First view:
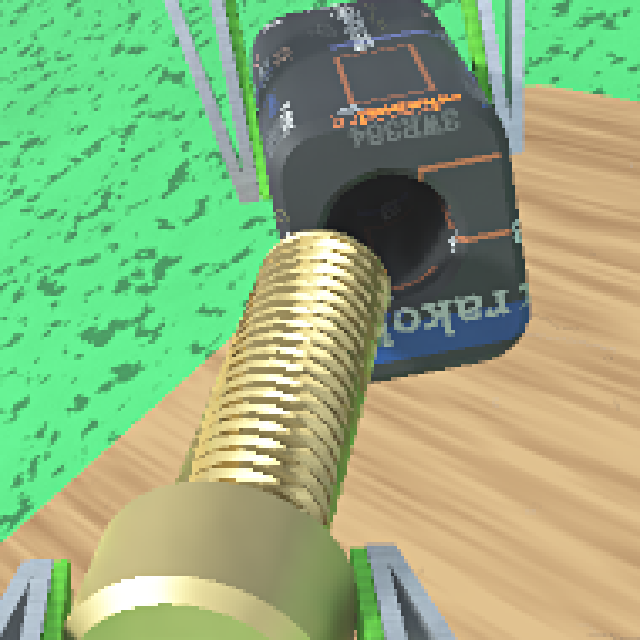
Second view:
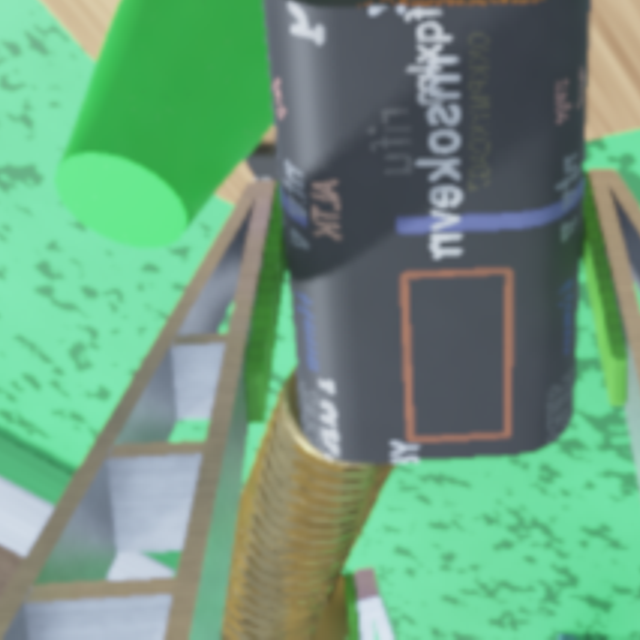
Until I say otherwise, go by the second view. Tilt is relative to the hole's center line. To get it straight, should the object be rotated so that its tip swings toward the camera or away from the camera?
Away from the camera
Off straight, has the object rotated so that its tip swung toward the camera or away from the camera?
Toward the camera
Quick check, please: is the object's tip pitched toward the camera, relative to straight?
Yes
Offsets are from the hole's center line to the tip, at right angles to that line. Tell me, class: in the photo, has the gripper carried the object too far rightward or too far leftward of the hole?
It has carried it too far leftward.
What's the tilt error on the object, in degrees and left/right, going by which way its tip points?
16° right
